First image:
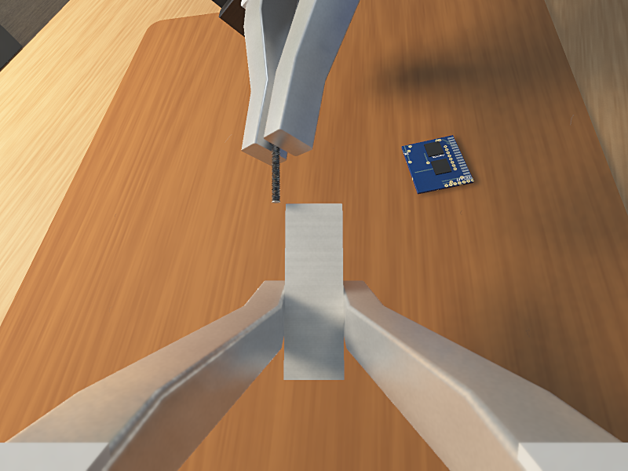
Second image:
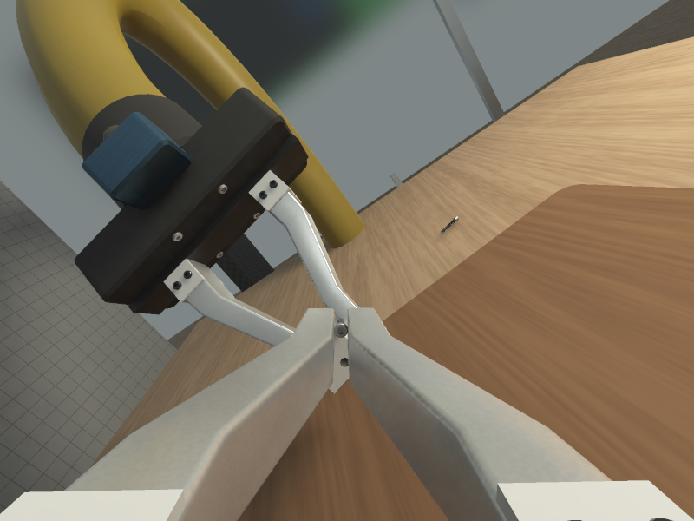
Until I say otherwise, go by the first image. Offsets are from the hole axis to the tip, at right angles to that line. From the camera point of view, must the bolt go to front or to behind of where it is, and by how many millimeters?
To behind, 11.5 mm

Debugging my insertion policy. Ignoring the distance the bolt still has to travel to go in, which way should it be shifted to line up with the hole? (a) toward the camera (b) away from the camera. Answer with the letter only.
b

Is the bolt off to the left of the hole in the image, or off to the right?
It's off to the left.

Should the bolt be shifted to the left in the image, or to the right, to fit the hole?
It should be shifted to the right.

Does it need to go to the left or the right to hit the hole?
right
